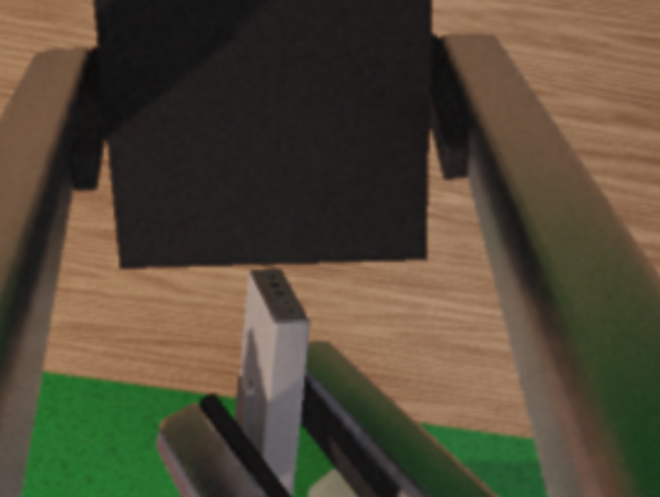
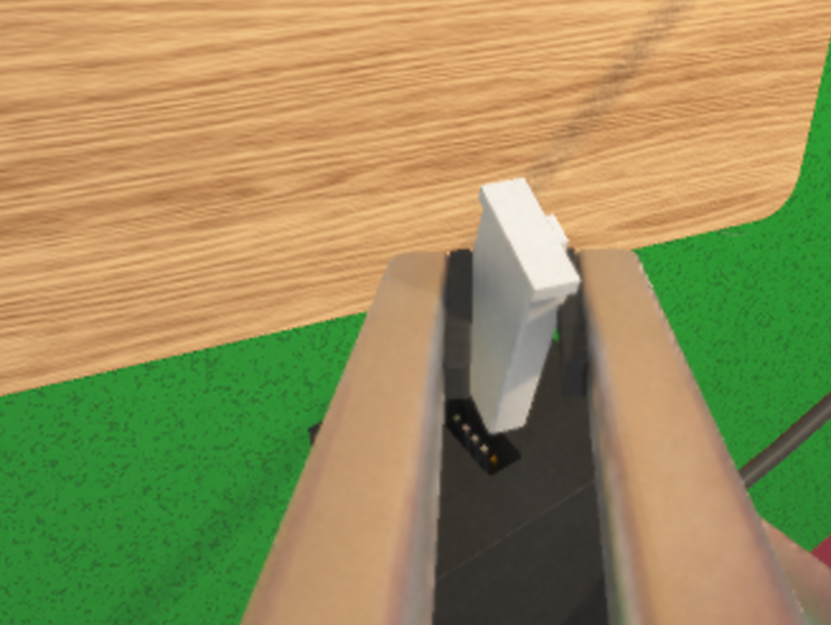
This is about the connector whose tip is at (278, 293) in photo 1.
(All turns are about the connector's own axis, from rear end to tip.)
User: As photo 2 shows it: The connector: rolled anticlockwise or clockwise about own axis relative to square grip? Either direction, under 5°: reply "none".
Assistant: Anticlockwise
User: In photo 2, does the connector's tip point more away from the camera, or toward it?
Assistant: Away
